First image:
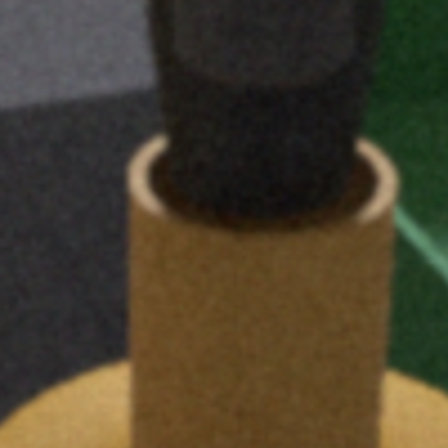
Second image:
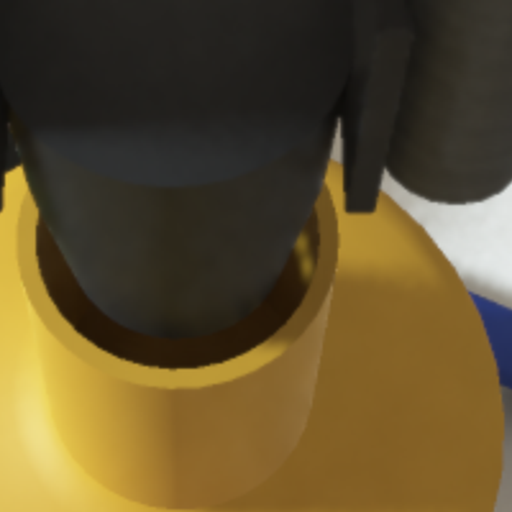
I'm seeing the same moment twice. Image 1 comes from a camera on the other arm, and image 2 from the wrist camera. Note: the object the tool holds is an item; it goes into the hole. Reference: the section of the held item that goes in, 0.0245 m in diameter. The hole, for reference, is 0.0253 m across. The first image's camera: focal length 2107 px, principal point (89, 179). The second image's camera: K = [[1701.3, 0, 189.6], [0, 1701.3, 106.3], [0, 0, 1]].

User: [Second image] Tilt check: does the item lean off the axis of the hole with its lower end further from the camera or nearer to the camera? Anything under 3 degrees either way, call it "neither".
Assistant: neither
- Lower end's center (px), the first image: (260, 174)
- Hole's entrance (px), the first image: (262, 176)
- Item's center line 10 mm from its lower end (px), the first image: (262, 90)
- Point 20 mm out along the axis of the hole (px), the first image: (267, 5)
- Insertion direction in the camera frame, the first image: [0.01, 0.88, 0.47]
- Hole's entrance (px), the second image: (177, 234)
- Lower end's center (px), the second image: (177, 235)
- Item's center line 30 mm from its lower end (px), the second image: (173, 63)
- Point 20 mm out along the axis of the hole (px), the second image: (175, 127)
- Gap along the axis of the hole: 0.2 mm
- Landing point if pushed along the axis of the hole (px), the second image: (177, 236)
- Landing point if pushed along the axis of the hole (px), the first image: (260, 176)
